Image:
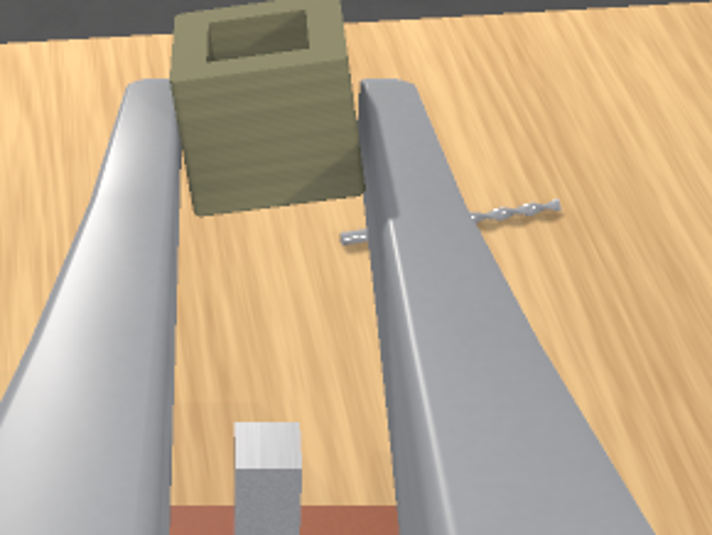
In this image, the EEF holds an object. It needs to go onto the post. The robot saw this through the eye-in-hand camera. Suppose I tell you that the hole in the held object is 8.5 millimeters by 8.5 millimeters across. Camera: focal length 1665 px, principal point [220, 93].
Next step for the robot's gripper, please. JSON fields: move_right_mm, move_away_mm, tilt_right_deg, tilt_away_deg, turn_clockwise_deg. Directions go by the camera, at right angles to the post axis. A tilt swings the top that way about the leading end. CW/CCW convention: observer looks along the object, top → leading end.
{"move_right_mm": -0.4, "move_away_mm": -1.5, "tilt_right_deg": 9, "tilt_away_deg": -8, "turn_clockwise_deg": 0}
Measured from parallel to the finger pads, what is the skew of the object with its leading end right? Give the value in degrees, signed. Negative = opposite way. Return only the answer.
+9
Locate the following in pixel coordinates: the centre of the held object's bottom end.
[278, 168]
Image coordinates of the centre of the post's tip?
[268, 445]
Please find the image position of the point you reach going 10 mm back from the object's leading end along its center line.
[262, 64]
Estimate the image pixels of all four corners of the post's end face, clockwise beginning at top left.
[234, 421], [299, 421], [302, 469], [235, 469]
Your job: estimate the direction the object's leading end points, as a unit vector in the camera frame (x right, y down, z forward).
[0.15, 0.90, 0.41]
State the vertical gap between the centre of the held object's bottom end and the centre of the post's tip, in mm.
32
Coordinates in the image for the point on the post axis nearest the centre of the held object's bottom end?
[273, 178]
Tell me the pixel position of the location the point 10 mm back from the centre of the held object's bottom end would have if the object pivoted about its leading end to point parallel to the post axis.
[280, 71]
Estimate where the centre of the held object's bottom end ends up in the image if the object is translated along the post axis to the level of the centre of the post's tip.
[272, 433]
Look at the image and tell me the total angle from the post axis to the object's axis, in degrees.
12
